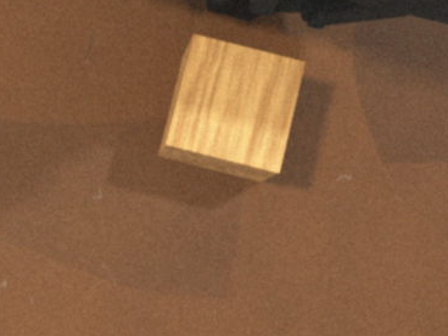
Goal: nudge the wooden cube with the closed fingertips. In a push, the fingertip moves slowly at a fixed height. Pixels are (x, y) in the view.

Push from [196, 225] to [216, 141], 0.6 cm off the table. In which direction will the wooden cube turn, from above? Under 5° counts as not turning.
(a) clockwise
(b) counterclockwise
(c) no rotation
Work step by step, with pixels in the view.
In the view, it goes mostly up.
The center of mass is at [228, 111]. Projected to the push's height, it's at [224, 115].
The push's line passes through the center of mass.
Pushing up, through the center of mass, slides it with almost no turn.
Answer: c
